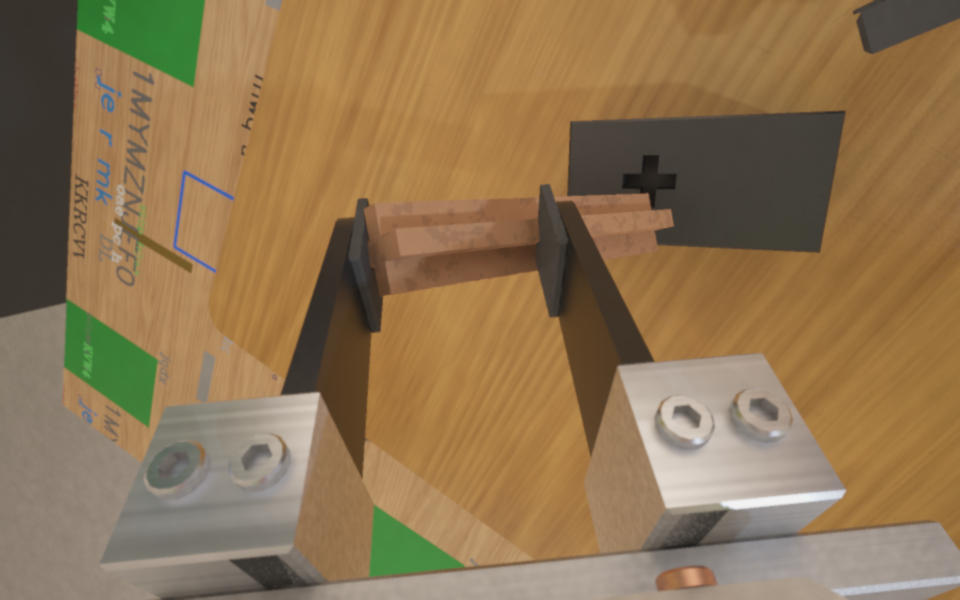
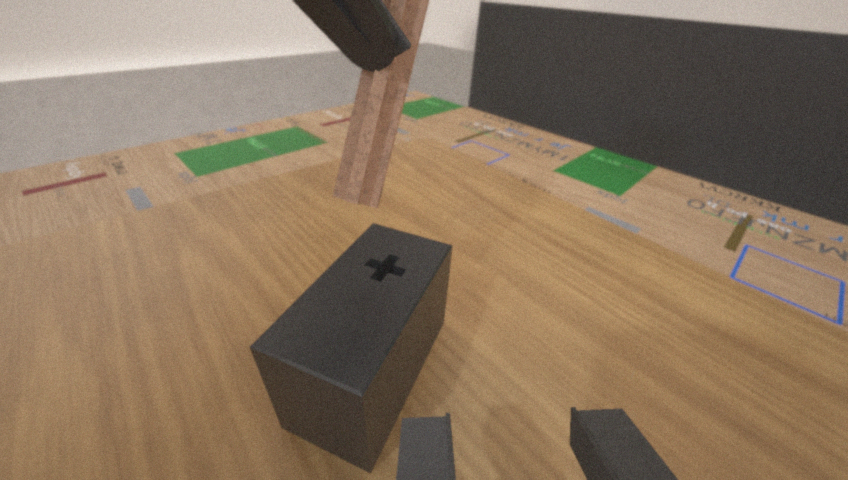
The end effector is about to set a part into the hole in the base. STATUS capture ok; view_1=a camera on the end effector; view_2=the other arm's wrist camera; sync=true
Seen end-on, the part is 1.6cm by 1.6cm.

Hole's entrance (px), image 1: (648, 181)
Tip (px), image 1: (646, 224)
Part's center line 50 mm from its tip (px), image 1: (512, 237)
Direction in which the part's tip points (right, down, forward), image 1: [0.78, -0.15, 0.60]
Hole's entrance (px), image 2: (385, 267)
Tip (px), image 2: (355, 202)
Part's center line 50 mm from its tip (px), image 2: (389, 60)
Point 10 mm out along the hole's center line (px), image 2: (384, 247)
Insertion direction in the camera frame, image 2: [-0.04, 0.81, 0.59]
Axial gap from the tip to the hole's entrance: 2.8 cm
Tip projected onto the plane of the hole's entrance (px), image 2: (360, 261)
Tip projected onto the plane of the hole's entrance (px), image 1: (649, 214)
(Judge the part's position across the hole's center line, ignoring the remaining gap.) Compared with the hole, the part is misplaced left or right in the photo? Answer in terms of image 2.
Left
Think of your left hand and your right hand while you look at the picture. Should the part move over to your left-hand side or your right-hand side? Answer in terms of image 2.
It should move over to the right-hand side.
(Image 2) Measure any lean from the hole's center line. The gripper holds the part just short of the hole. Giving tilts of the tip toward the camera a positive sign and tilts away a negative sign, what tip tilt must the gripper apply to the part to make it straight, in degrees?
-26.5°
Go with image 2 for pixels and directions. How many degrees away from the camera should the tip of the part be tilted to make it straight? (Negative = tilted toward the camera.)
26.5°
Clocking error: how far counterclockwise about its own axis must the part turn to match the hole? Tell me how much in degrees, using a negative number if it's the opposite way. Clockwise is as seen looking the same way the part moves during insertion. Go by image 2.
-17.1
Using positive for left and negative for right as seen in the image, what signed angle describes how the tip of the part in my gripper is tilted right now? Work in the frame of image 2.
16.6°
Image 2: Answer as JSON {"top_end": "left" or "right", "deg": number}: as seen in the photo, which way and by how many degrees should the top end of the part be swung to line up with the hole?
{"top_end": "left", "deg": 16.6}
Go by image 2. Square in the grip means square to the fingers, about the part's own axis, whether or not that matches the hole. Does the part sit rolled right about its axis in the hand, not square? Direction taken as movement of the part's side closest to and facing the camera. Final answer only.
Yes
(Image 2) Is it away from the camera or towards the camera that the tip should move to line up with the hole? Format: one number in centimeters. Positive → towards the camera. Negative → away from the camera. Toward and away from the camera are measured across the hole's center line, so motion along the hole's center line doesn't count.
+0.5
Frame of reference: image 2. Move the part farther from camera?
No
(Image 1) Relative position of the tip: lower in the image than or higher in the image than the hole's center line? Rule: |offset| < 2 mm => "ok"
Lower
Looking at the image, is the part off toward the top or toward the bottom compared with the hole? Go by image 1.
It's off toward the bottom of the image.
